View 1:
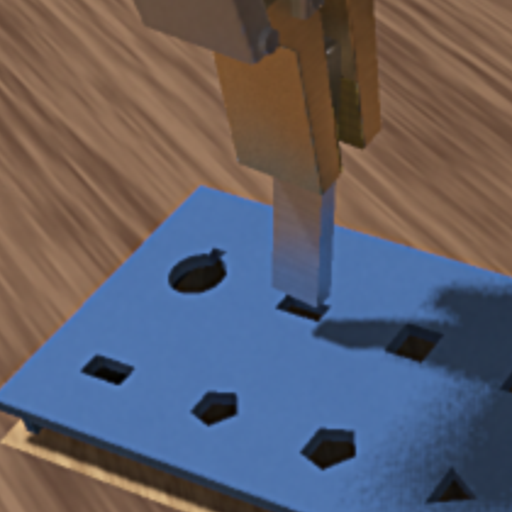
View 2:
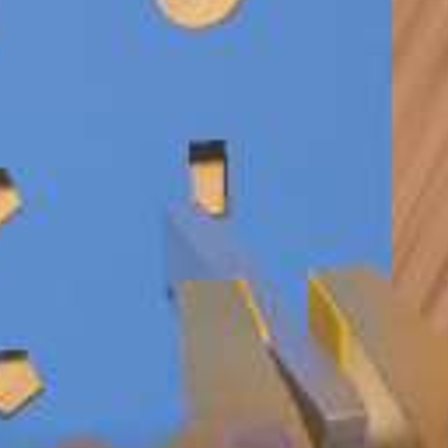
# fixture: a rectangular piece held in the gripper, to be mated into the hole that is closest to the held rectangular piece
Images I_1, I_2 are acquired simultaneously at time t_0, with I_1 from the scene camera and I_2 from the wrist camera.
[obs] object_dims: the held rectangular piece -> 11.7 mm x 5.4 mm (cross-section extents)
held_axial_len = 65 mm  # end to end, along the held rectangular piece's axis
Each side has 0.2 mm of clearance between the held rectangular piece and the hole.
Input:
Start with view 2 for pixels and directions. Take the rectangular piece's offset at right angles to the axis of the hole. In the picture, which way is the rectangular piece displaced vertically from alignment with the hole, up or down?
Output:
Down
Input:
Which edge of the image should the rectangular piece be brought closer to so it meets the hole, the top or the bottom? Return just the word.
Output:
top
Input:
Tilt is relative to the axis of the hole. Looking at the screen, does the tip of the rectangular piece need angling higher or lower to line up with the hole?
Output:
Lower
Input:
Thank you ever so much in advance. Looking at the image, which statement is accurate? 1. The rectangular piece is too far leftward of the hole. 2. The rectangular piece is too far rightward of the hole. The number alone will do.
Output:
1
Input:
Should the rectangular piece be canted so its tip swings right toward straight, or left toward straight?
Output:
Right
